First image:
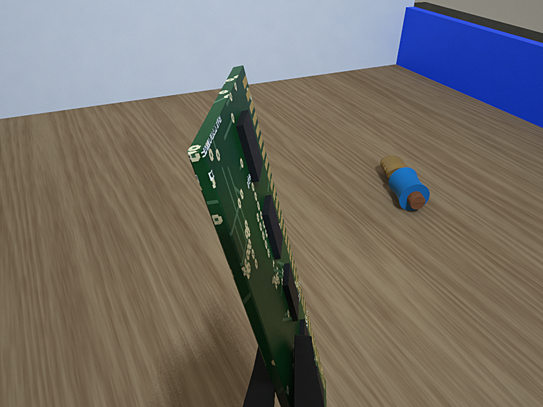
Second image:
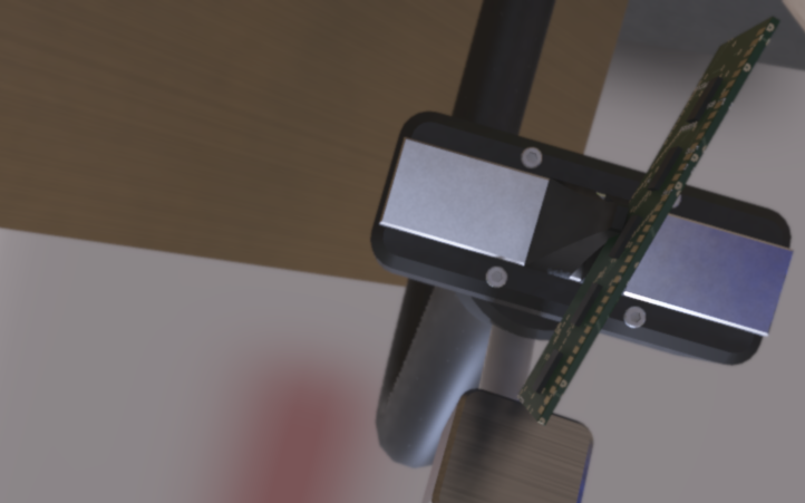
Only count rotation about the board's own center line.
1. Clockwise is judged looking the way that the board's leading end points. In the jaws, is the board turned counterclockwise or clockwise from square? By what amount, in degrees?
Counterclockwise, 13 degrees
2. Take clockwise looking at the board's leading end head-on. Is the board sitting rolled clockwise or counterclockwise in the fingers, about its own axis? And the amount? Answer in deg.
Clockwise, 13 degrees
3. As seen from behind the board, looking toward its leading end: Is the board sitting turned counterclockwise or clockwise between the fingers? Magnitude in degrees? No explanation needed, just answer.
Counterclockwise, 13 degrees
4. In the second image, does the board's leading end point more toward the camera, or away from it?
Toward
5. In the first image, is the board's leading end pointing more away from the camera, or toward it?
Away
